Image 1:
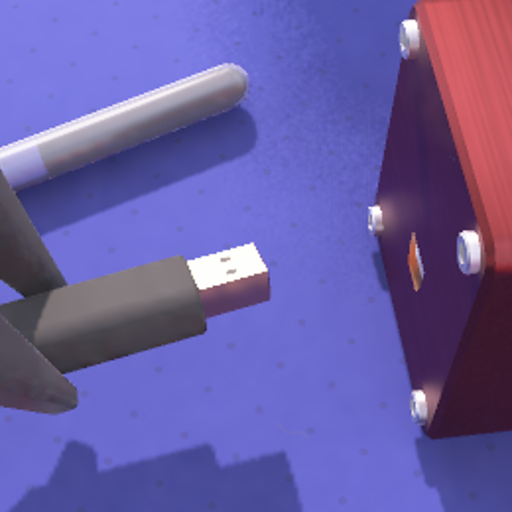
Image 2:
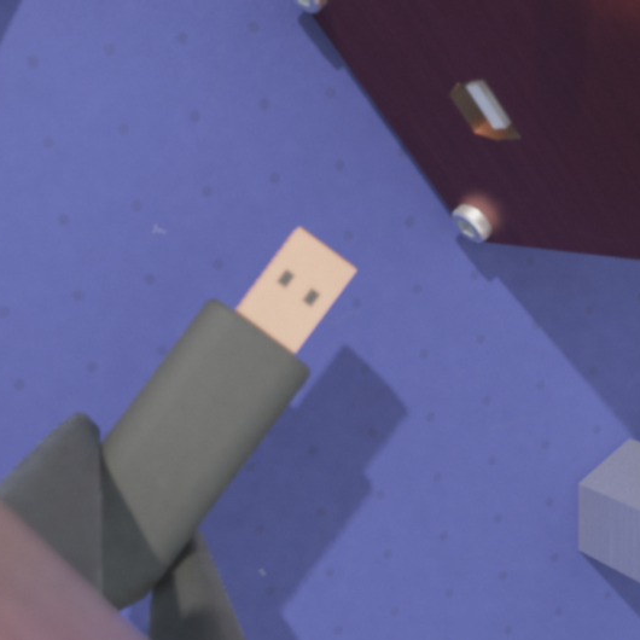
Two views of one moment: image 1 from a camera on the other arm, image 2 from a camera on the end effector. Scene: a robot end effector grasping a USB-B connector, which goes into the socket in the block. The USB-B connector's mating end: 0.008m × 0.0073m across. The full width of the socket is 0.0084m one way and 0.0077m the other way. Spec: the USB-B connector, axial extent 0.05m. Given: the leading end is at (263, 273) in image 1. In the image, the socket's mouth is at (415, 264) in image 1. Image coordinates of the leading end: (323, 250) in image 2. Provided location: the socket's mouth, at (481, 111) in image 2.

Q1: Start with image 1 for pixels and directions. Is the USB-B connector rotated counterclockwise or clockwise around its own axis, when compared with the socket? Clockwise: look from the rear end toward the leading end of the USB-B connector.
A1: counterclockwise

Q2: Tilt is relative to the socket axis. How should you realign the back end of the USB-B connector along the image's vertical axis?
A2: Tilt it up

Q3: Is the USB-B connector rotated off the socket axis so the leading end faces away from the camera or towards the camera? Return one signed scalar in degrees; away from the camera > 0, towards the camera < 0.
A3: 4

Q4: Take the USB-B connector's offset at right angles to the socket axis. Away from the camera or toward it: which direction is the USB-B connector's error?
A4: Away from the camera.

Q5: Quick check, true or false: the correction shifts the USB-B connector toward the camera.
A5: True

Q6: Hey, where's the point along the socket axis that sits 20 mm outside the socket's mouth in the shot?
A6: (297, 276)

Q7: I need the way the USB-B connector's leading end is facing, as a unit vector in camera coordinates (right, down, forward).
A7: [0.95, -0.28, 0.12]

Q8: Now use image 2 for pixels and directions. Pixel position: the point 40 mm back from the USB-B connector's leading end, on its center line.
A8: (115, 529)

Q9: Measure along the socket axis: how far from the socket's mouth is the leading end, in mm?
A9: 25.4 mm

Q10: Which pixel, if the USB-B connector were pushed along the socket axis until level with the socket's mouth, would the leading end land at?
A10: (474, 102)

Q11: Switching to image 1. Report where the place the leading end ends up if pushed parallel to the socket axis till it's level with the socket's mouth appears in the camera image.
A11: (413, 257)

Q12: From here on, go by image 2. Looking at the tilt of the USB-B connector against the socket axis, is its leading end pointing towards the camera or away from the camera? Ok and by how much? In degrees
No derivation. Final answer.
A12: towards, 6°

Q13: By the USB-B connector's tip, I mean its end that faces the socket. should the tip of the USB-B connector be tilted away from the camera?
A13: yes
